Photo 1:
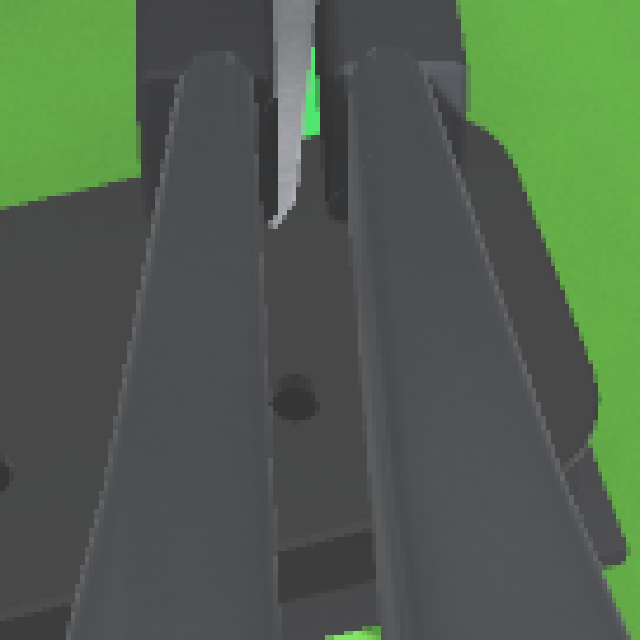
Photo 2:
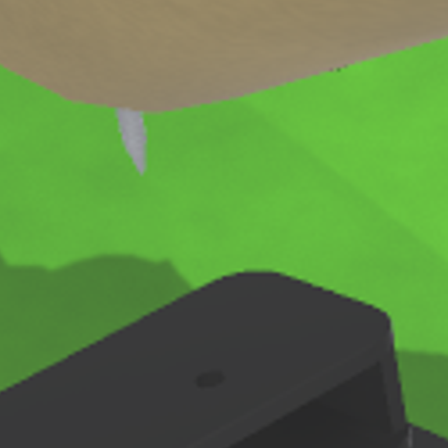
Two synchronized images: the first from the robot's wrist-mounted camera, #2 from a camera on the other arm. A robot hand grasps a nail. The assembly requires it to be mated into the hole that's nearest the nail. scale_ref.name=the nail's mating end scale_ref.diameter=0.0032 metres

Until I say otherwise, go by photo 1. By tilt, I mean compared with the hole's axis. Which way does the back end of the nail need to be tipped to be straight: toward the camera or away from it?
The back end needs to be tipped toward the camera.
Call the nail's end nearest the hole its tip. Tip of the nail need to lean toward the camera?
No
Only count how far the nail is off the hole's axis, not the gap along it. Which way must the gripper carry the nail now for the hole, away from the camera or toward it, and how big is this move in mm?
Toward the camera, 2 mm.
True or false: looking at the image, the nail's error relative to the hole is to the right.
False
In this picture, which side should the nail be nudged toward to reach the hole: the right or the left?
It should be nudged toward the right.
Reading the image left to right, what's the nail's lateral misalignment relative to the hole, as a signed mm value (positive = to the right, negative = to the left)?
-2 mm
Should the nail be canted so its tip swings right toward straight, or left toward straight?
Right
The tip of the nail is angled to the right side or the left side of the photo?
It is angled to the left side.
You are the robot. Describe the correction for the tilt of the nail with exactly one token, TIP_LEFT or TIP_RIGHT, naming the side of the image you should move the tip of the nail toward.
TIP_RIGHT
